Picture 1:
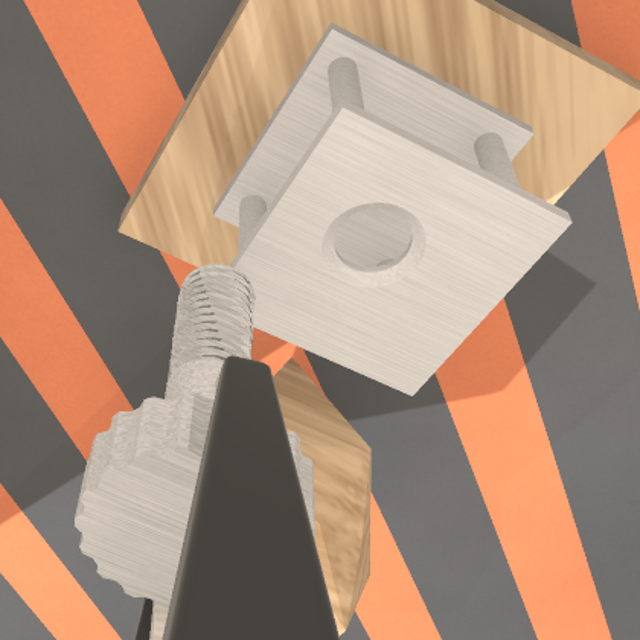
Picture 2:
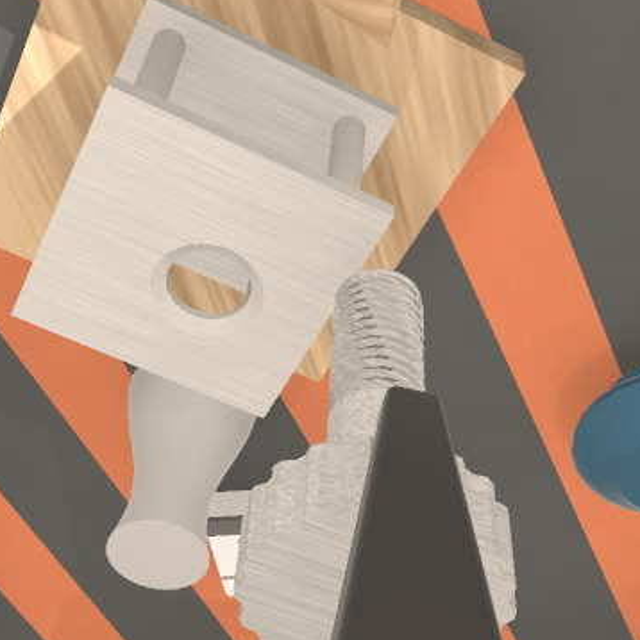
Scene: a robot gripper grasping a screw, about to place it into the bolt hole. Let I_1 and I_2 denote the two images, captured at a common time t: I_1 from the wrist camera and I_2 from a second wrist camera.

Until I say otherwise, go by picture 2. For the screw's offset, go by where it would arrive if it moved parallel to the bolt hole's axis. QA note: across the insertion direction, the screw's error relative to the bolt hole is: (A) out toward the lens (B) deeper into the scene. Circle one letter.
A
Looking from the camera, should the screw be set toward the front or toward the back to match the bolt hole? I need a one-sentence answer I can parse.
It should be set toward the back.
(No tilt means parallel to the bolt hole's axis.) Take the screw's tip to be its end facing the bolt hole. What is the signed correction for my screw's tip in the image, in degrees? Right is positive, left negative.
2°
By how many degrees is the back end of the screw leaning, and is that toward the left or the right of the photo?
2°, toward the right.
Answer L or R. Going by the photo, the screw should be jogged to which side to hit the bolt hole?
L
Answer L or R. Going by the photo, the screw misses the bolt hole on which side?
R
